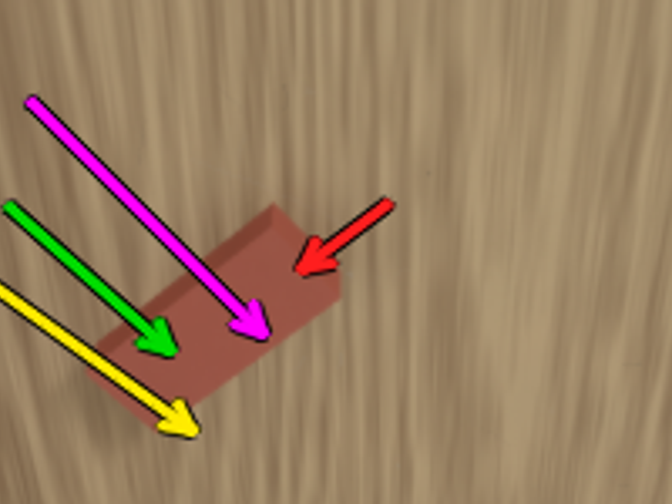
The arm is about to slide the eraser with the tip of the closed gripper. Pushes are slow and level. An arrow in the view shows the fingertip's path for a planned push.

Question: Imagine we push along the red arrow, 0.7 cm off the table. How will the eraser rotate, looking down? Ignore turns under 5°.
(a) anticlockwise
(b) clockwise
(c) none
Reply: c
